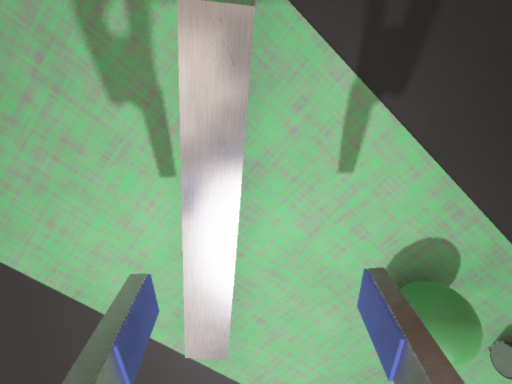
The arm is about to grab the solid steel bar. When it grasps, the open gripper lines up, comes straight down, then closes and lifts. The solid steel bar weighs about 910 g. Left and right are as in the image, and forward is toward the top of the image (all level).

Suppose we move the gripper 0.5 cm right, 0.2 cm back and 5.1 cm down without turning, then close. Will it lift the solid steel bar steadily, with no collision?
No.

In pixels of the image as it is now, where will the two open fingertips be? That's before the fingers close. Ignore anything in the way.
(190, 231) and (338, 227)

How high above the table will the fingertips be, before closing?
0.7 cm

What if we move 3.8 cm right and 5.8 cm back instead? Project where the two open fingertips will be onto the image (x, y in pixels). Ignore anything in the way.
(244, 374) and (413, 370)

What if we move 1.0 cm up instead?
(147, 312) and (368, 306)

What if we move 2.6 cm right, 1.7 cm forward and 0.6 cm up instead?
(209, 271) and (436, 266)

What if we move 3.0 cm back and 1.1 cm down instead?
(170, 320) and (343, 315)

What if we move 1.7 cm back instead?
(161, 319) and (354, 314)

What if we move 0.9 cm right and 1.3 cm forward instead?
(172, 269) and (386, 263)
